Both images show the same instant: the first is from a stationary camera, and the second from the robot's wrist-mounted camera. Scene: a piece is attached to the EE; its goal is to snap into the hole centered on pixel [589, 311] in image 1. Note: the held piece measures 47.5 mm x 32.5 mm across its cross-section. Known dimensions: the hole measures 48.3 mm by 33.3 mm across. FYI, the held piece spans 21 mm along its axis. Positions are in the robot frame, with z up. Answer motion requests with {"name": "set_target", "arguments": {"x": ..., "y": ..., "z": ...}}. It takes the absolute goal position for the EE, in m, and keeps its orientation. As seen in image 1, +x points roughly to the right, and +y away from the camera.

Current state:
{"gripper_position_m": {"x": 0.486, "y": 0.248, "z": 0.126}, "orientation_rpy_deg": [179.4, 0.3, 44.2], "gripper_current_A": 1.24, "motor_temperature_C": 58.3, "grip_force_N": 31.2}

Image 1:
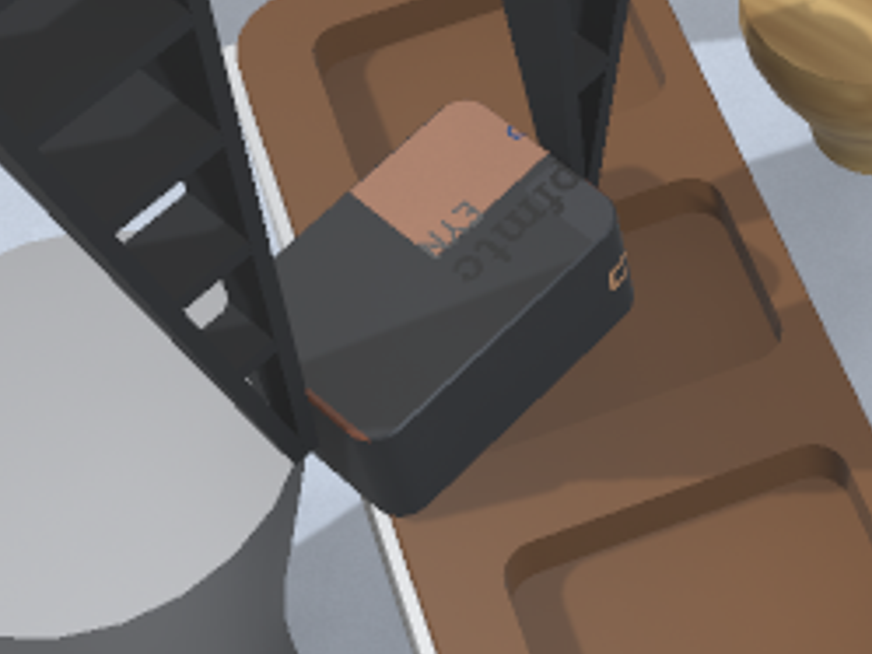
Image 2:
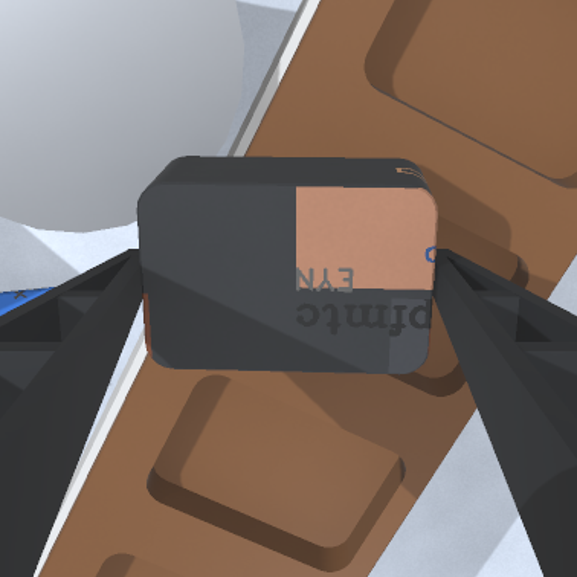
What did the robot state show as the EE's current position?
{"x": 0.486, "y": 0.248, "z": 0.126}
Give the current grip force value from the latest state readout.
31.2 N
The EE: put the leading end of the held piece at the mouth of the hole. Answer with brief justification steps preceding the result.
Now at {"x": 0.486, "y": 0.248, "z": 0.126}
Move by {"x": 0.020, "y": 0.006, "z": -0.003}
x: 0.486 + 0.020 = 0.506
y: 0.248 + 0.006 = 0.254
z: 0.126 - 0.003 = 0.123
Answer: {"name": "set_target", "arguments": {"x": 0.506, "y": 0.254, "z": 0.123}}
